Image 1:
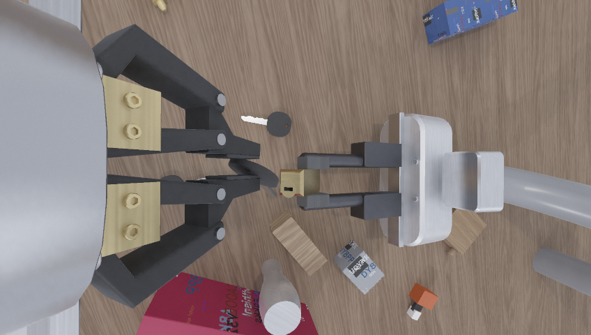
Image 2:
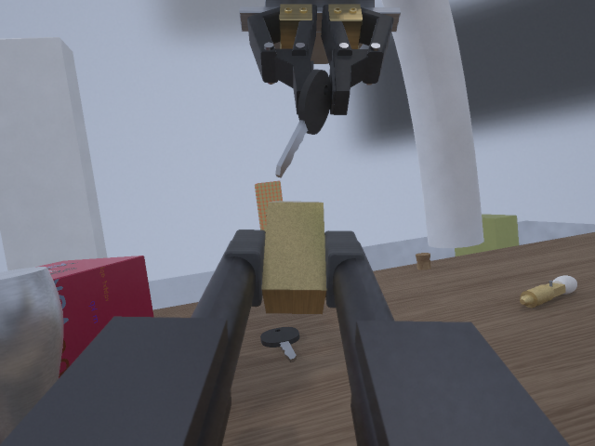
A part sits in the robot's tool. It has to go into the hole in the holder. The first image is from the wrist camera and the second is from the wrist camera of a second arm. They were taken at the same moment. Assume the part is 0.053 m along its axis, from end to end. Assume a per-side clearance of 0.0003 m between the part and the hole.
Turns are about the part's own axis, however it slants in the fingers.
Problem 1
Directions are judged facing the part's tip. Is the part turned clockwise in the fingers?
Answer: no
